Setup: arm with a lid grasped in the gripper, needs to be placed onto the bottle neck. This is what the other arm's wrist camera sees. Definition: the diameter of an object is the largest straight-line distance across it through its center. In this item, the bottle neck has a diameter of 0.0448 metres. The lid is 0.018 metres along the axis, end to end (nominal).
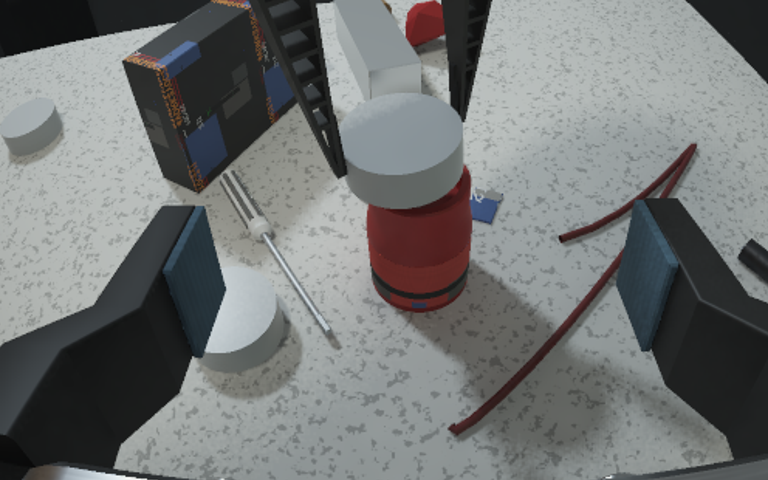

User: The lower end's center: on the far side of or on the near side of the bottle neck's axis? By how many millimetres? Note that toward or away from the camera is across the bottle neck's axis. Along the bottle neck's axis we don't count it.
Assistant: Near side, 4.4 mm

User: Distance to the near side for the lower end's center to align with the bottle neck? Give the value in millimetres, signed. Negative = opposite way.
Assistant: -4.4

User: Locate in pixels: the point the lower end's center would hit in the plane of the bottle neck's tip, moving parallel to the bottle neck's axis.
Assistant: (404, 185)

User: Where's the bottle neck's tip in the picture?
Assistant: (418, 177)

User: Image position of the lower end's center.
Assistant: (403, 164)

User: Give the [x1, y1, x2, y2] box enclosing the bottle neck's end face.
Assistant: [368, 146, 469, 214]

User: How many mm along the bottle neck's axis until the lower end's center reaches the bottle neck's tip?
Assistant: 11.5 mm

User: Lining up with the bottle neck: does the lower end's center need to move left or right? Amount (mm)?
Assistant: Right, 6.3 mm

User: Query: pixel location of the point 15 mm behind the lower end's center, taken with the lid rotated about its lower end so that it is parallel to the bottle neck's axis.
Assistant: (402, 136)

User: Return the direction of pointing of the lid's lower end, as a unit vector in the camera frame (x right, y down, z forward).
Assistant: [0.07, 0.67, 0.74]

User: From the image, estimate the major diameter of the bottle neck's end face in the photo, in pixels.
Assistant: 101 px

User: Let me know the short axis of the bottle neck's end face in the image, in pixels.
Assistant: 68 px

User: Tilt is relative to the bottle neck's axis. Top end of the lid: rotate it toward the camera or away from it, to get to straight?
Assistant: Away

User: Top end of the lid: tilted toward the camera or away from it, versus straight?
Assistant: Toward
